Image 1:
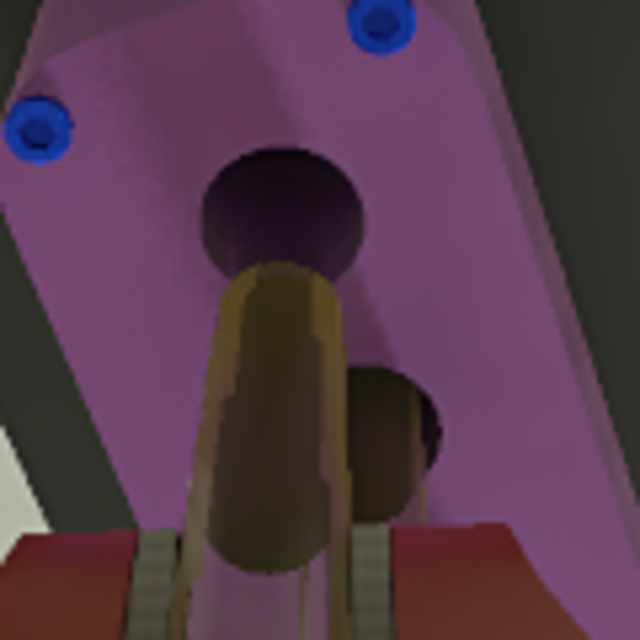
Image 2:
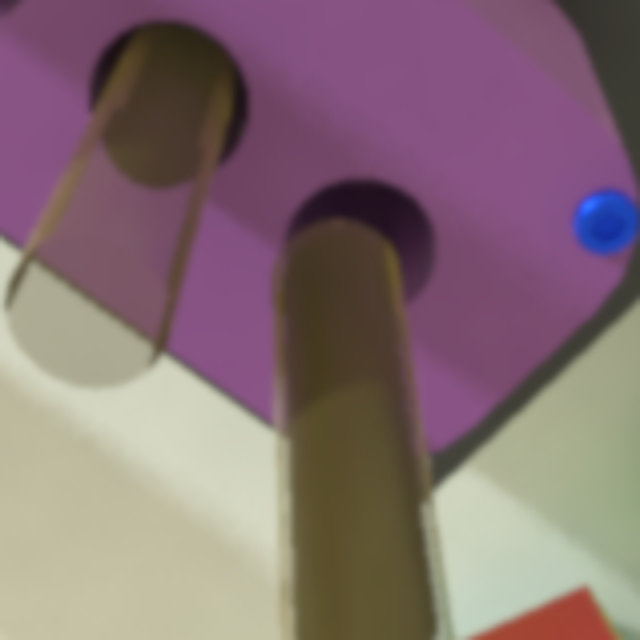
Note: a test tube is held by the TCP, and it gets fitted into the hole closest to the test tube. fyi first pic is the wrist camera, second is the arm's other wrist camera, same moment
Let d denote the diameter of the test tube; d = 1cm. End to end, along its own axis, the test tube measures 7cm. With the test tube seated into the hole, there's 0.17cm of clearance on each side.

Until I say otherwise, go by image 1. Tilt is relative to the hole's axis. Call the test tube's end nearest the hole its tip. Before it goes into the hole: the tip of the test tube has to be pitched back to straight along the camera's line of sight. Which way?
Toward the lens

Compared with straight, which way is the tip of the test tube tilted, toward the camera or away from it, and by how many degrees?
Away from the camera, 8°

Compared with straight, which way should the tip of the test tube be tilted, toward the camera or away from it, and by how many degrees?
Toward the camera, 8°

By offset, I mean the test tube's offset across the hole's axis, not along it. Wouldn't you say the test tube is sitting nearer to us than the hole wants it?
No

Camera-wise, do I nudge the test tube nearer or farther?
nearer
